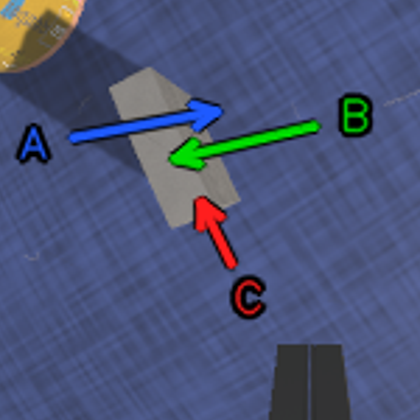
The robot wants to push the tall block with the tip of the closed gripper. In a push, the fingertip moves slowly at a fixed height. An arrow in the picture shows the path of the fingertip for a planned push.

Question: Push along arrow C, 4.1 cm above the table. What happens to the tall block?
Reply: It slides along with almost no turn.
